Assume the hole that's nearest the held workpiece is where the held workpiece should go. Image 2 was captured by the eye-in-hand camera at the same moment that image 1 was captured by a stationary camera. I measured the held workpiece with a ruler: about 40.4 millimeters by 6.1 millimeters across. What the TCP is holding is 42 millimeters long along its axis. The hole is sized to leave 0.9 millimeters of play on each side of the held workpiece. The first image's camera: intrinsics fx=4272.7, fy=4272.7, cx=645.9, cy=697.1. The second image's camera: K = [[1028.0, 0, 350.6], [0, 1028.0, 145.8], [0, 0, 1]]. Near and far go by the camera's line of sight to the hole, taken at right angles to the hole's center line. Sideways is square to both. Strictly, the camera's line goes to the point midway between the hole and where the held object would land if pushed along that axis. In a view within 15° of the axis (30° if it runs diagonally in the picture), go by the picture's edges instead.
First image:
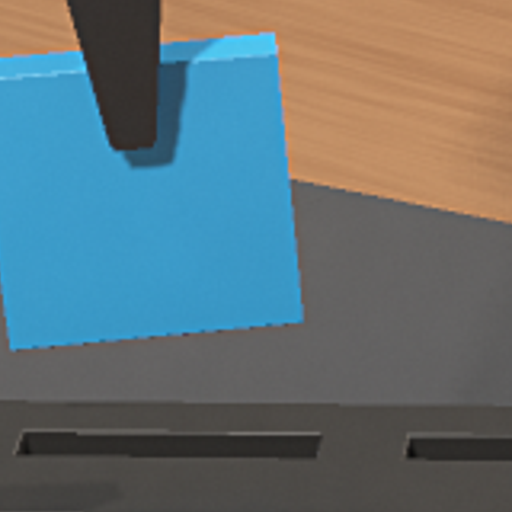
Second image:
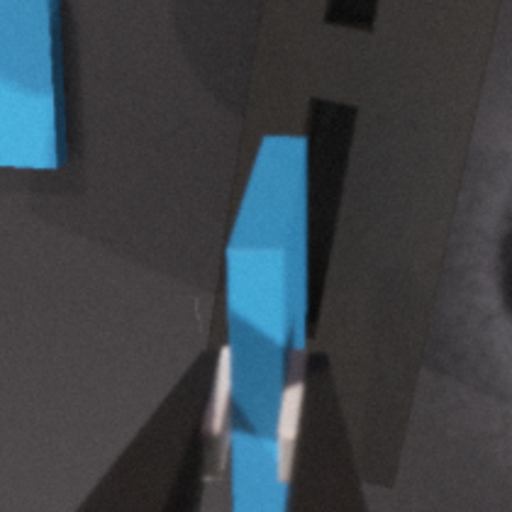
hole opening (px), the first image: (168, 444)
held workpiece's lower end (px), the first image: (156, 326)
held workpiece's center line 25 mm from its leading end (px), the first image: (137, 166)
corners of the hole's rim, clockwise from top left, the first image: (23, 430), (321, 433), (315, 457), (14, 454)
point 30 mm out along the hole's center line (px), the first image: (155, 245)
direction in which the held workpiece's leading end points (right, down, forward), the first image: [0.04, 0.81, 0.58]
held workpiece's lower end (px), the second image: (285, 263)
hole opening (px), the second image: (311, 223)
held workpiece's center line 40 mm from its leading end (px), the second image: (258, 407)
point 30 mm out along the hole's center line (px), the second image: (276, 293)
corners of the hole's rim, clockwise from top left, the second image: (309, 97), (357, 107), (313, 340), (269, 330)
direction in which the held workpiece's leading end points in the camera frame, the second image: [0.02, -0.30, 0.95]
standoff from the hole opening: 0.018 m
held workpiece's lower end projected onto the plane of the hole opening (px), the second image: (305, 225)
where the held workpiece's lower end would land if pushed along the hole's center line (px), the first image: (164, 441)
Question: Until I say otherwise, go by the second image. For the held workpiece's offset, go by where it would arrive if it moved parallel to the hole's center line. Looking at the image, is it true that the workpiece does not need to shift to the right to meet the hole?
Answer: No
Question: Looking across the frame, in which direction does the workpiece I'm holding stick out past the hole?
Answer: To the left.
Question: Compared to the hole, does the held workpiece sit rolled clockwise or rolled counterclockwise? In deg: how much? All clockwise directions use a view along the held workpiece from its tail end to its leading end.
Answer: counterclockwise, 9.1°
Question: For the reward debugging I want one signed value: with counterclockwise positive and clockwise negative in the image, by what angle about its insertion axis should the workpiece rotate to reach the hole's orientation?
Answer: -9.1°
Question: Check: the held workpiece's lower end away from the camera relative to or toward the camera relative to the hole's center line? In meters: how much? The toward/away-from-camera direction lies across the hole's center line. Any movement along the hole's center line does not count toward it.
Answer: away, 0.001 m
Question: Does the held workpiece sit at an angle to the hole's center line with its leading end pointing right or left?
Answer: left
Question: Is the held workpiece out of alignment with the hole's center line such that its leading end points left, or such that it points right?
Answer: left
